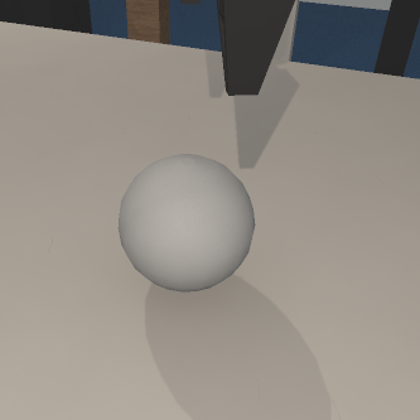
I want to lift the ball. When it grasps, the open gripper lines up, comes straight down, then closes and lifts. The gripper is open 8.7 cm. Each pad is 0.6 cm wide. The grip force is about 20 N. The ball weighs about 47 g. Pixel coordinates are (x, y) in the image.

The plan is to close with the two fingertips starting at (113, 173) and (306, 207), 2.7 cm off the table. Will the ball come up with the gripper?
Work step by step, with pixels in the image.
Way in: clear.
The fingers overlap it by 1.0 cm from their tips.
They only catch its edge, so the first finger pushes it aside.
Answer: No.
